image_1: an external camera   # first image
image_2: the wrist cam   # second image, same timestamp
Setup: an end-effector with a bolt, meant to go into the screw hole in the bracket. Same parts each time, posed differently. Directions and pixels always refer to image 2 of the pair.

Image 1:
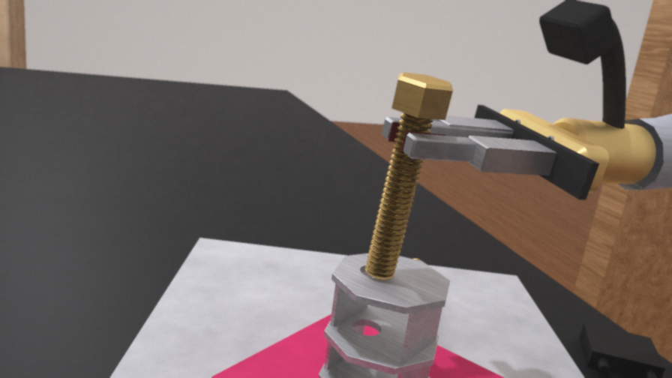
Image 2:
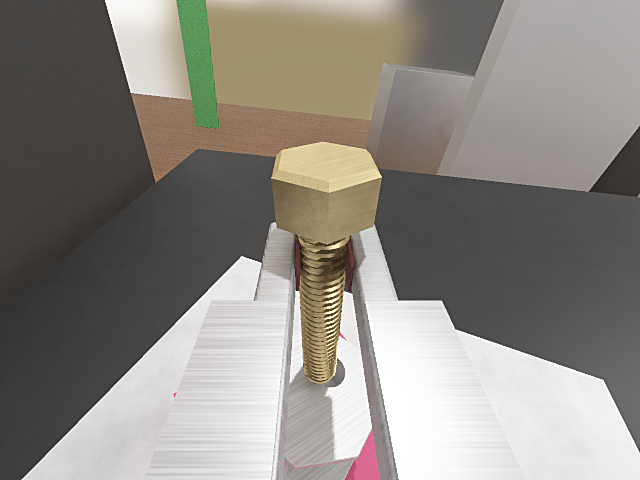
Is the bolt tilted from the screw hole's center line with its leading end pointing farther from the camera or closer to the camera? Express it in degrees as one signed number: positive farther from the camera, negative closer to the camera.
2.8
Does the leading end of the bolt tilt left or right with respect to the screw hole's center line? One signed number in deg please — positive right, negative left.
4.9
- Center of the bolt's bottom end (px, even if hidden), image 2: [319, 368]
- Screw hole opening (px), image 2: [328, 370]
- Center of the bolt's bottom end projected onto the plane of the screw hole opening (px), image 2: [318, 370]

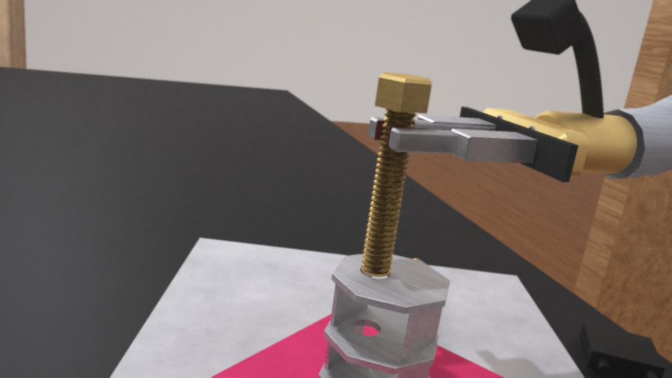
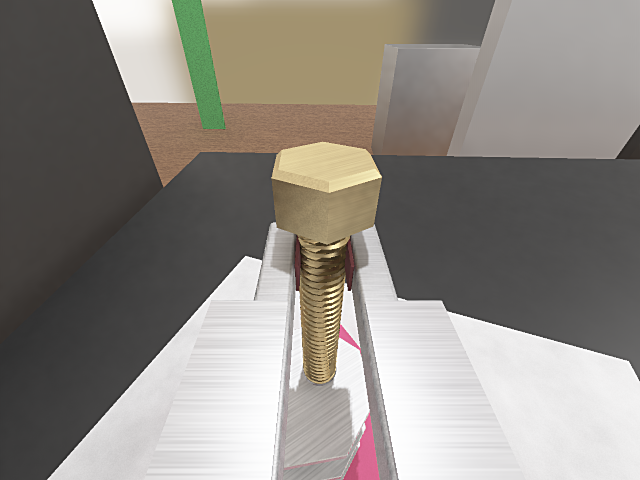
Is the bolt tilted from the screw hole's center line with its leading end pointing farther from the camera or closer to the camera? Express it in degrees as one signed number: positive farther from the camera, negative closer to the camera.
0.0
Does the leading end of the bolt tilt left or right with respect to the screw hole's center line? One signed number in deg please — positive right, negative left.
0.0
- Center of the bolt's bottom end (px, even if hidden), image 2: [319, 368]
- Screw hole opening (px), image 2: [319, 368]
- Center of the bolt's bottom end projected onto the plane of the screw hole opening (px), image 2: [319, 368]
